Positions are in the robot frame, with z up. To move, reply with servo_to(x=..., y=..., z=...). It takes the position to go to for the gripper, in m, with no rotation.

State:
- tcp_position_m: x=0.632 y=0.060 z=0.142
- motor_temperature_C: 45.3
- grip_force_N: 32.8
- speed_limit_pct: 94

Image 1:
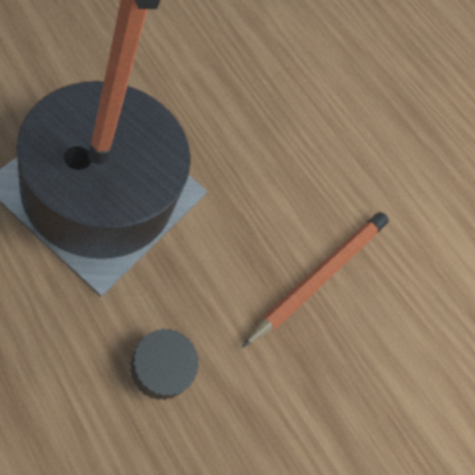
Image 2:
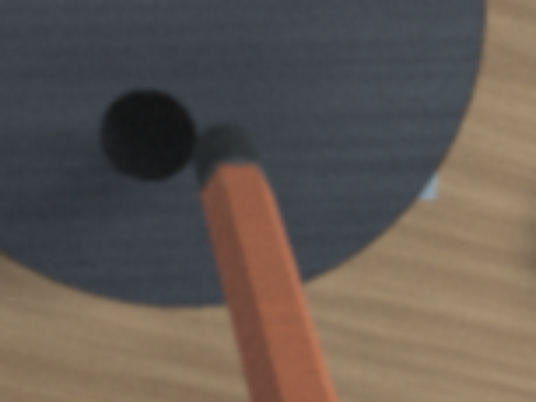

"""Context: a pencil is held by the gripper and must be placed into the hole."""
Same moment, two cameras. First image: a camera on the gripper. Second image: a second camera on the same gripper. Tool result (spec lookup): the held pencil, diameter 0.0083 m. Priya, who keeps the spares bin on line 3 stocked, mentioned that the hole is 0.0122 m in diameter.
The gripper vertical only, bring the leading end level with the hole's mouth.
servo_to(x=0.632, y=0.060, z=0.132)

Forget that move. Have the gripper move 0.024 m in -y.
servo_to(x=0.632, y=0.036, z=0.142)
